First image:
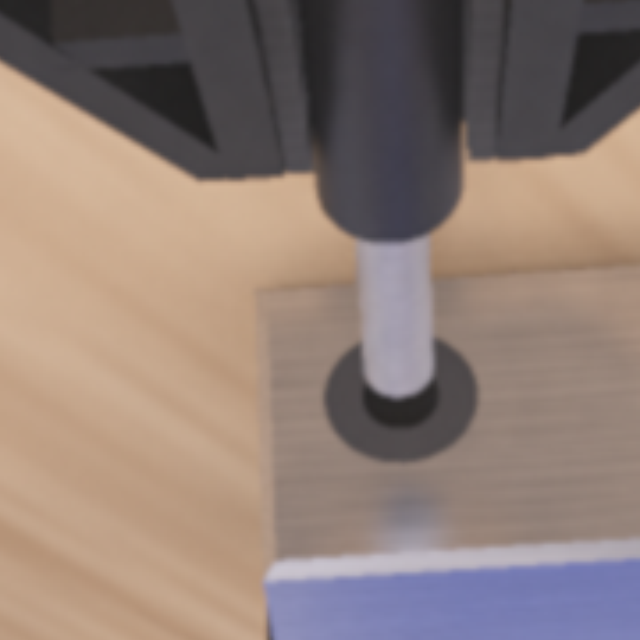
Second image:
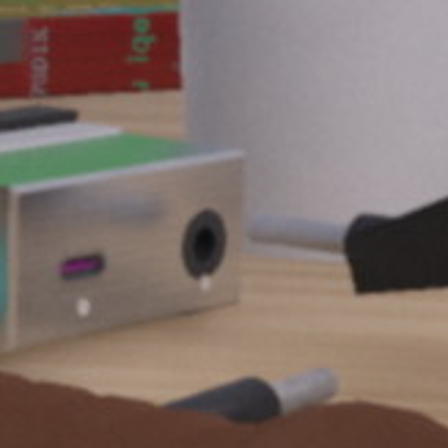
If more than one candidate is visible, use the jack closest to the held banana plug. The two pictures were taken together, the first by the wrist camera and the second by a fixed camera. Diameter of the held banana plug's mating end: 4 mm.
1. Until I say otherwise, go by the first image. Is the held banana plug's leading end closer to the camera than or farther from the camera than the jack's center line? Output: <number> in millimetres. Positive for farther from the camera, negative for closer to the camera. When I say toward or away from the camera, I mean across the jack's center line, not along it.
-3.4
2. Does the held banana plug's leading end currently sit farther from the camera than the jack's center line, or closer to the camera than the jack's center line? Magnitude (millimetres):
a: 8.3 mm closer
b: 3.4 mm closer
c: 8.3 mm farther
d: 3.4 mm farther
b
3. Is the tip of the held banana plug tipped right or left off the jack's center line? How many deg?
0°
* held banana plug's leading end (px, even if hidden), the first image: (399, 372)
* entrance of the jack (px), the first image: (400, 396)
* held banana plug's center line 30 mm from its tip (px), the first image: (381, 26)
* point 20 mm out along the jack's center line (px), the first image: (388, 198)
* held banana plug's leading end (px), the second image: (252, 226)
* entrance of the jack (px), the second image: (204, 244)
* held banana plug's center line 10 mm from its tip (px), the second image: (312, 235)
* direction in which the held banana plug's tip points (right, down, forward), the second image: [-0.72, -0.18, 0.67]
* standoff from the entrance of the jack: 8.0 mm
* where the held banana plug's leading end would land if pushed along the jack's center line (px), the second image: (204, 219)
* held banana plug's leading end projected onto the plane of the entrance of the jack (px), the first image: (403, 443)
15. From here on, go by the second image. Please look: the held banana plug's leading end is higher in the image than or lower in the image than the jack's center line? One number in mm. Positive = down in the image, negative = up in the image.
-3.3
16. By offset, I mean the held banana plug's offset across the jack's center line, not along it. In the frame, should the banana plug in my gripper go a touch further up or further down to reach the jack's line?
down
